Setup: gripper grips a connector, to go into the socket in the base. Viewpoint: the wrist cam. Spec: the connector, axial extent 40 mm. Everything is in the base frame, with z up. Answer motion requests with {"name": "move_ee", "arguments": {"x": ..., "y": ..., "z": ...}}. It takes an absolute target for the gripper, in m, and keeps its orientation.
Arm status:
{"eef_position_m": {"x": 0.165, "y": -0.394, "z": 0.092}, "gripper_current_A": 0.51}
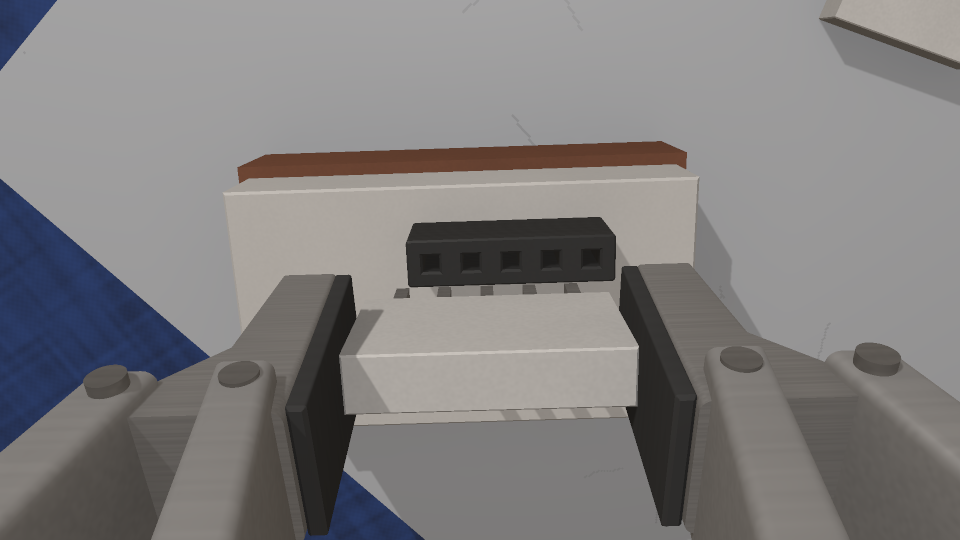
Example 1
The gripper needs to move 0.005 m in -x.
{"name": "move_ee", "arguments": {"x": 0.160, "y": -0.394, "z": 0.092}}
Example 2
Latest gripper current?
0.51 A
